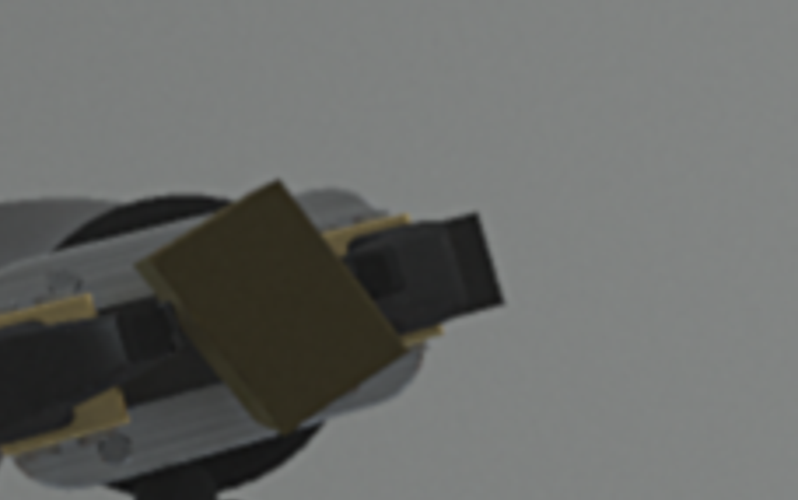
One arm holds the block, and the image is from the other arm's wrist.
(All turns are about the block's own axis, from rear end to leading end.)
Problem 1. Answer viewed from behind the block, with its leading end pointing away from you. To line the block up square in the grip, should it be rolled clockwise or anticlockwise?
anticlockwise
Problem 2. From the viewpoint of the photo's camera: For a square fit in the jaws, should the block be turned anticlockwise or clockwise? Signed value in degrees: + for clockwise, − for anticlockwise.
19
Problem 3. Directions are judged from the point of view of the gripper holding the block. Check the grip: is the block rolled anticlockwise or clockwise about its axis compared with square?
clockwise
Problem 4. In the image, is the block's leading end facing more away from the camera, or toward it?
toward
